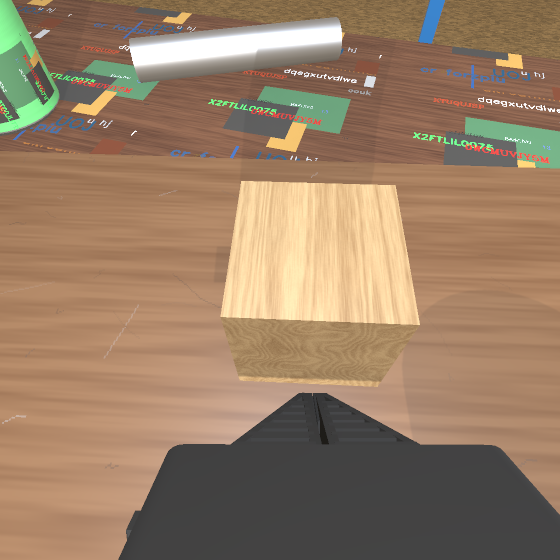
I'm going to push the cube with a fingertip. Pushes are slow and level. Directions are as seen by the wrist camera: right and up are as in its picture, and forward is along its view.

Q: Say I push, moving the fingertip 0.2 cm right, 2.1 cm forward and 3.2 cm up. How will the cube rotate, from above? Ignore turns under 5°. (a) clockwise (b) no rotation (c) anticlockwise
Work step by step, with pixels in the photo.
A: The push goes from [312, 415] to [313, 316].
In the photo, it goes mostly up.
The center of mass is at [312, 289]. Projected to the push's height, it's at [313, 284].
The push's line passes through the center of mass.
Pushing up, through the center of mass, slides it with almost no turn.
Answer: b
